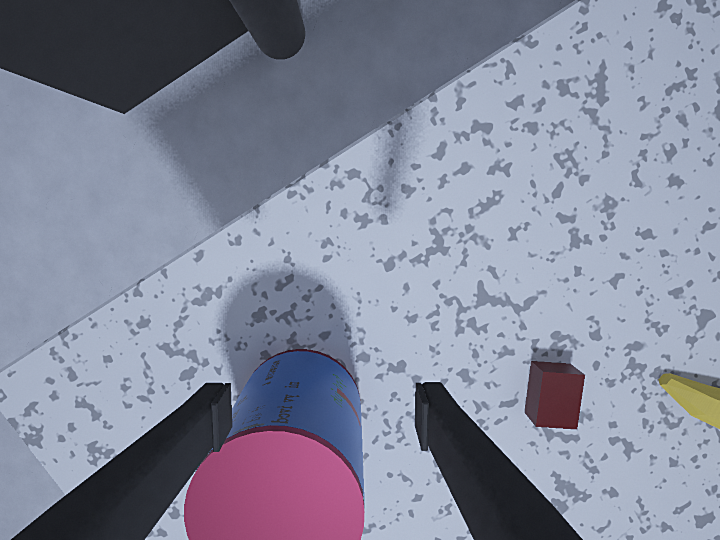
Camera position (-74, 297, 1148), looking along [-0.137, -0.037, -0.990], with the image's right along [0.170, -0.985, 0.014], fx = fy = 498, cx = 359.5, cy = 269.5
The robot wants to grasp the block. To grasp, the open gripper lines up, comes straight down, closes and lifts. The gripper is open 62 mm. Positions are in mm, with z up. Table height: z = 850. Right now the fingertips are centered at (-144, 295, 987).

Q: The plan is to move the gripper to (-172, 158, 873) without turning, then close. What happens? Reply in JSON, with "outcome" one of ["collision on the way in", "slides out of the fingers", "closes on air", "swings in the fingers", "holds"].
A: {"outcome": "closes on air"}

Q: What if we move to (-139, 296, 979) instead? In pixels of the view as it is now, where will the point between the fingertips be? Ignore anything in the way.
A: (324, 382)

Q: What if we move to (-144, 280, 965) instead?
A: (367, 386)
